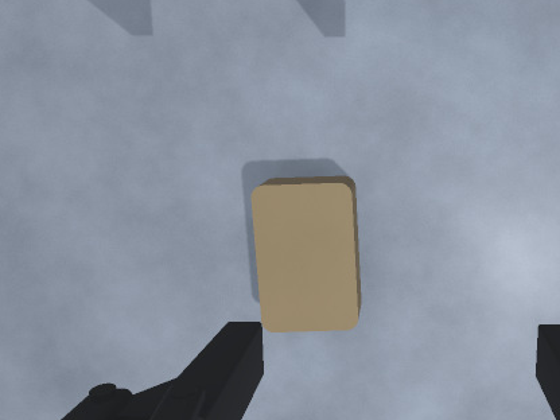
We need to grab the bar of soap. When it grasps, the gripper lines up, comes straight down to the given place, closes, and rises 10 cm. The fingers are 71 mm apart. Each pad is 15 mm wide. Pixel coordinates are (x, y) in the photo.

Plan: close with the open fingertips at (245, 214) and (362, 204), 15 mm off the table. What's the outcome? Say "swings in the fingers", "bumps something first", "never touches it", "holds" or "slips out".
holds
